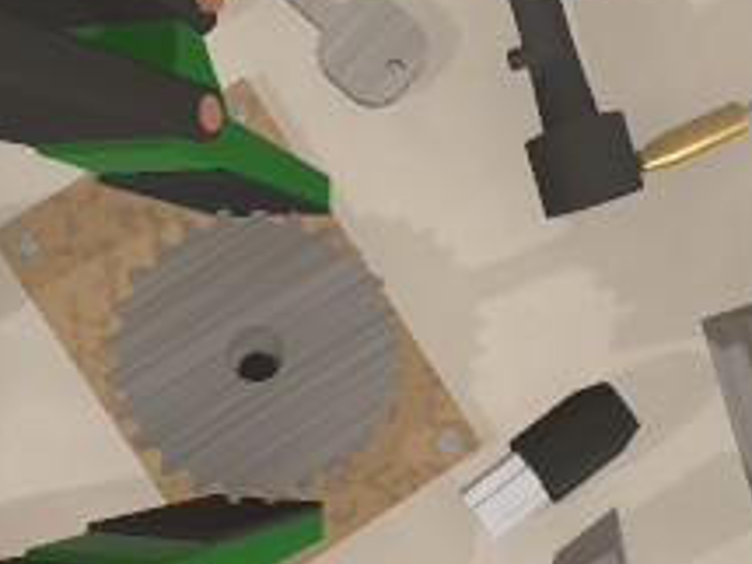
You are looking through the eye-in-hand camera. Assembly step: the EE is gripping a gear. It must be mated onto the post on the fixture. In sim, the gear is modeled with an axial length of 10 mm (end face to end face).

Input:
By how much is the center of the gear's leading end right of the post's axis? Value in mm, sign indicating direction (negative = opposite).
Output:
-0.1
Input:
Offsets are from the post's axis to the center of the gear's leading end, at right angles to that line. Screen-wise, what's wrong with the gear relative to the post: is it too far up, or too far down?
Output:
It's too far up on the screen.
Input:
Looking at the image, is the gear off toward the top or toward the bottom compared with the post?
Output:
It's off toward the top of the image.
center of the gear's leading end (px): (256, 355)
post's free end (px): (257, 372)
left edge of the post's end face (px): (237, 372)
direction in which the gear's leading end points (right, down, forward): [-0.15, 0.01, 0.99]
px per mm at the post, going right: 5.7
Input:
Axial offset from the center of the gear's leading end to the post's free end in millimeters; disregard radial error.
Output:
Can't tell exactly from nearly end-on: probably 0 to 9 mm. A side view would settle it.
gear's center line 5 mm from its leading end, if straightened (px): (254, 354)
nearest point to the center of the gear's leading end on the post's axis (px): (256, 372)
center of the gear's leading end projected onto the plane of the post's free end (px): (256, 355)
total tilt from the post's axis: 3 deg
